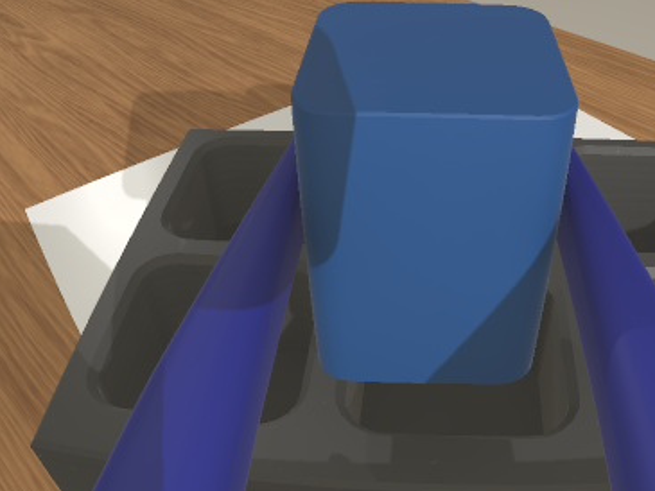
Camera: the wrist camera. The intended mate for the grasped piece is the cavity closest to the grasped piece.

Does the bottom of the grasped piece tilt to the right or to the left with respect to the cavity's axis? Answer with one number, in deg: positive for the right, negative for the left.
-0.6

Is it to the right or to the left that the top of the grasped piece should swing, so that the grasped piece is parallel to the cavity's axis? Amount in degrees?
0.6° left

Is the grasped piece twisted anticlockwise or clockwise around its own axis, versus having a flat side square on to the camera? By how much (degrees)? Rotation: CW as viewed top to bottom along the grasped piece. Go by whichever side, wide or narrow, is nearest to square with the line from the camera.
1.1° anticlockwise

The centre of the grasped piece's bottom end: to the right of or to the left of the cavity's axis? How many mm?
7 mm left

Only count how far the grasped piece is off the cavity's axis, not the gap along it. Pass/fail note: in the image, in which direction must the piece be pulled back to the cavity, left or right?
Right

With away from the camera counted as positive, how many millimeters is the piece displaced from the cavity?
1 mm

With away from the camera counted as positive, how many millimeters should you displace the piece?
-1 mm

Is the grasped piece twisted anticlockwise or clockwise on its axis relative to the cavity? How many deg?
1.4° anticlockwise
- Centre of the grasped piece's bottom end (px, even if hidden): [425, 305]
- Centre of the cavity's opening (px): [458, 342]
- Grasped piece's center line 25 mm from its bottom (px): [429, 214]
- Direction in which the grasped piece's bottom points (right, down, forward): [-0.01, 0.82, 0.57]

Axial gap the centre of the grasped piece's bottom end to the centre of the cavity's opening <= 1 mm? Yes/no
No
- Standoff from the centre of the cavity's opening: 10 mm
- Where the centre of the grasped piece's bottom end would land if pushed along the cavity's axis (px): [425, 336]
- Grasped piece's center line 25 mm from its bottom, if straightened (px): [427, 214]
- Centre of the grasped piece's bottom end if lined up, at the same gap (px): [460, 312]
